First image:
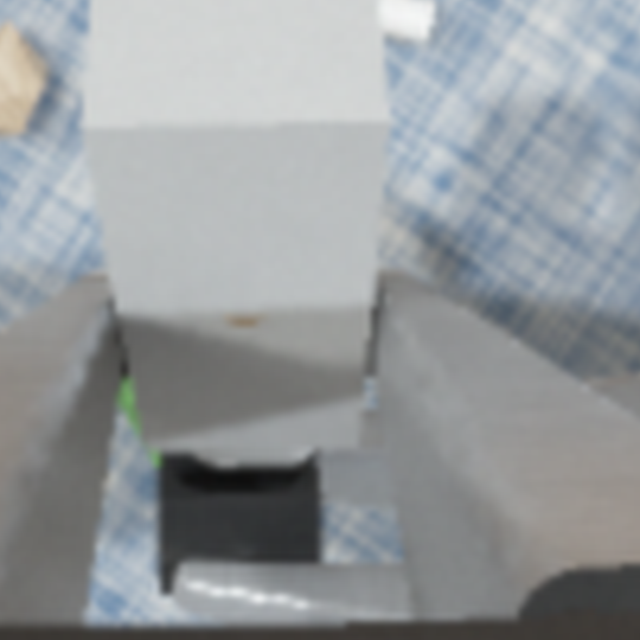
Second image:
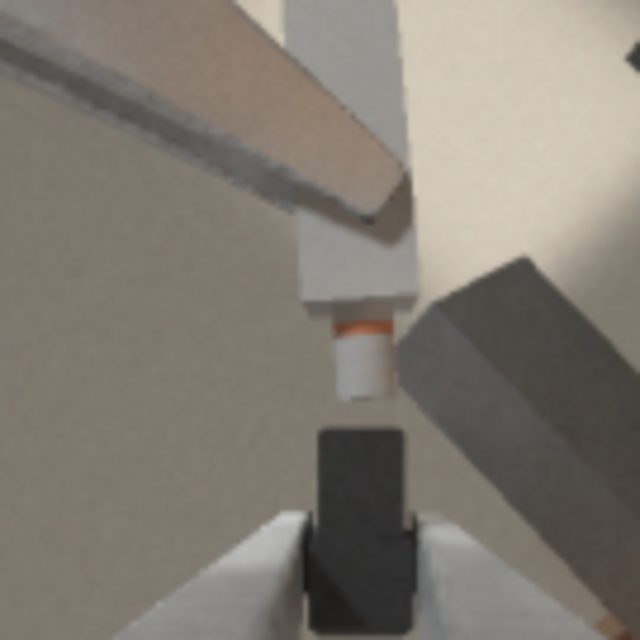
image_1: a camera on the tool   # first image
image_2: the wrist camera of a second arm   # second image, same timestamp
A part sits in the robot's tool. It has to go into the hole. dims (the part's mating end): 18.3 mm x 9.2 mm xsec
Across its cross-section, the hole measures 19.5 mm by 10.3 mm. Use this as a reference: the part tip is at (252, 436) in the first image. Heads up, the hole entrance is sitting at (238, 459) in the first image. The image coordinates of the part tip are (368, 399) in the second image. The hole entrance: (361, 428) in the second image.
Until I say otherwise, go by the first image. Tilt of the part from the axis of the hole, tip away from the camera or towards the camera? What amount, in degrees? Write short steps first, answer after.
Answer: If it were straight, the part would be seen about 30° from end-on
It's seen about 26° from end-on
Its tail end leans 30 - 26 = 4° towards the camera, so its tip points away from the camera
=> 4° away
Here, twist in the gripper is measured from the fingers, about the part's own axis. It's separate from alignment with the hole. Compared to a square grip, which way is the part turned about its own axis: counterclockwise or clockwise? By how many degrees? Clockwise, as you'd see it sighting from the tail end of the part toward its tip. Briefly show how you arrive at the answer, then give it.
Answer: Across its tip, its midline runs from (191, 437) to (314, 435)
Square in the fingers, that would run from (191, 437) to (314, 435)
So it's rolled about 0°
=> 0°
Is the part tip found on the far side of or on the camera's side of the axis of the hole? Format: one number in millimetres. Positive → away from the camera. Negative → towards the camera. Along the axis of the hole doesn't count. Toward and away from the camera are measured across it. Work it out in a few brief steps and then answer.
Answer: The first image: tip at (252, 436), hole at (238, 459)
The second image: tip at (368, 399), hole at (361, 428)
Let g be the gap along the axis, d the offset away from the first image's camera, and s the offset to the right in the first image
s ≈ 2.0 mm
In the first image it looks 3.1 mm out along the axis: 0.49 g + 0.87 d - 0.01 s = 3.1
In the second image it looks 4.5 mm out along the axis: 1.0 g - 0.03 s = 4.5
Solving: g = 4.6 mm, d = 1.0 mm
=> 1.0
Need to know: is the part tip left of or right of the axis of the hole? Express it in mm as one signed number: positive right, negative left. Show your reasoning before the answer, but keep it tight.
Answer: Tip at (252, 436), hole at (238, 459)
Gap along the axis ≈ 4.6 mm
Pushed straight in, it lands at (252, 452)
Its miss has a component of 14.4 px right
Scale that way ≈ 7.05 px/mm
Offset = 14.4 / 7.05 = 2.0 mm
=> 2.0
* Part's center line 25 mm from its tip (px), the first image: (248, 350)
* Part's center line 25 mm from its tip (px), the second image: (356, 239)
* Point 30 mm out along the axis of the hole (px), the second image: (362, 237)
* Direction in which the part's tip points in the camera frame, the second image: [0.07, 0.99, 0.08]
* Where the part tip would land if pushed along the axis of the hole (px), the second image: (368, 429)
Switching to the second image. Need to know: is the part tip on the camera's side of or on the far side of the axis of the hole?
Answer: Camera's side
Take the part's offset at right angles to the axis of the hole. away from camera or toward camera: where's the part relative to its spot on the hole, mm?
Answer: toward camera, 2.0 mm
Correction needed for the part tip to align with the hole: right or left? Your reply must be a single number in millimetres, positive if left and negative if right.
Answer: 1.1
